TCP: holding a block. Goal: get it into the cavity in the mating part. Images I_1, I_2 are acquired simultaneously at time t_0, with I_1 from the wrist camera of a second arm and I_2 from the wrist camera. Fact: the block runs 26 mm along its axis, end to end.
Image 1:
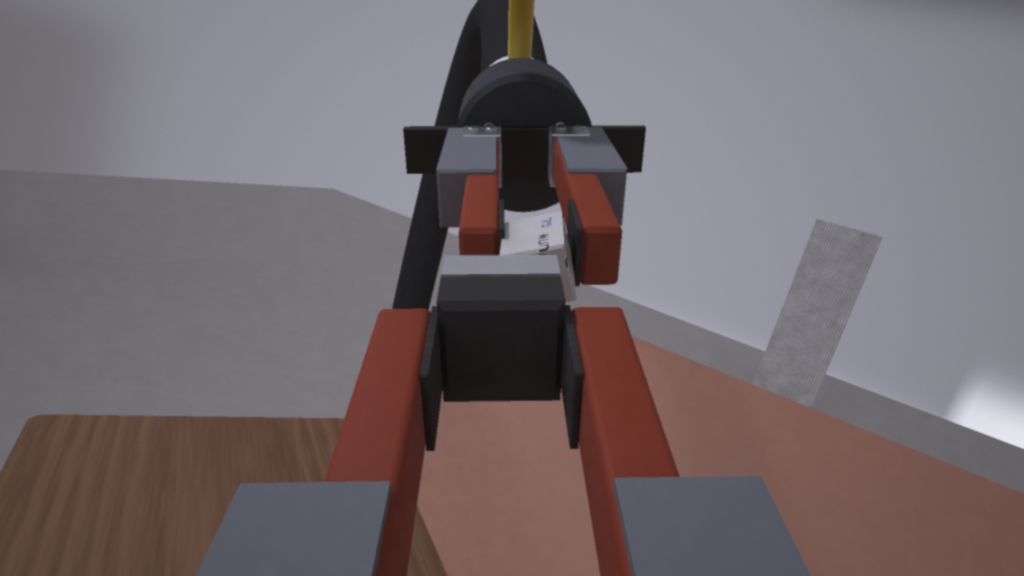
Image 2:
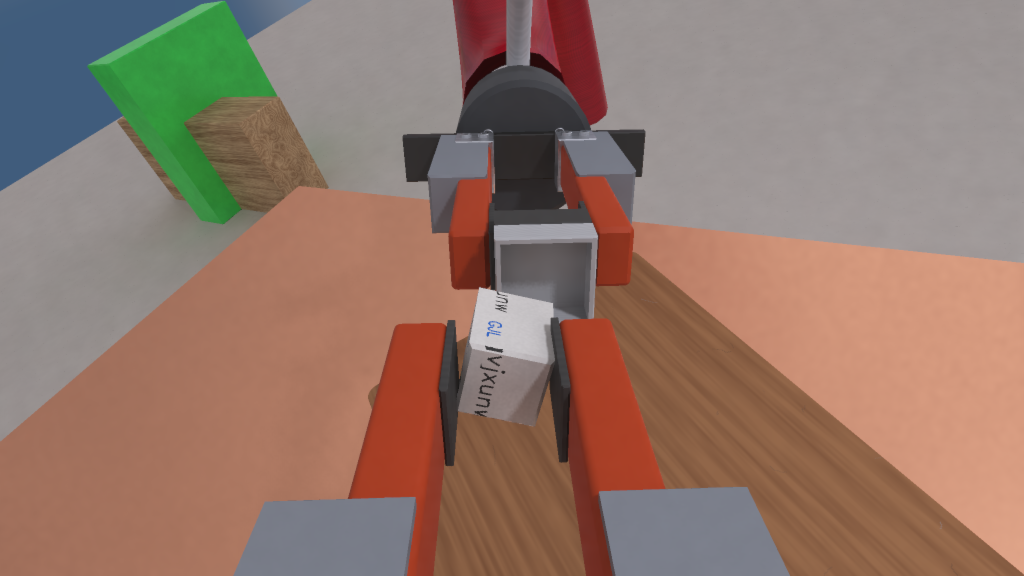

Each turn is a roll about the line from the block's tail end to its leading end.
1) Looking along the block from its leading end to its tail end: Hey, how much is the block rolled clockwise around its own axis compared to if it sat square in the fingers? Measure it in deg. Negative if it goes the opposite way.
-13.5
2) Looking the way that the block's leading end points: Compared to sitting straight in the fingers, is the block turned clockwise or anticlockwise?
clockwise
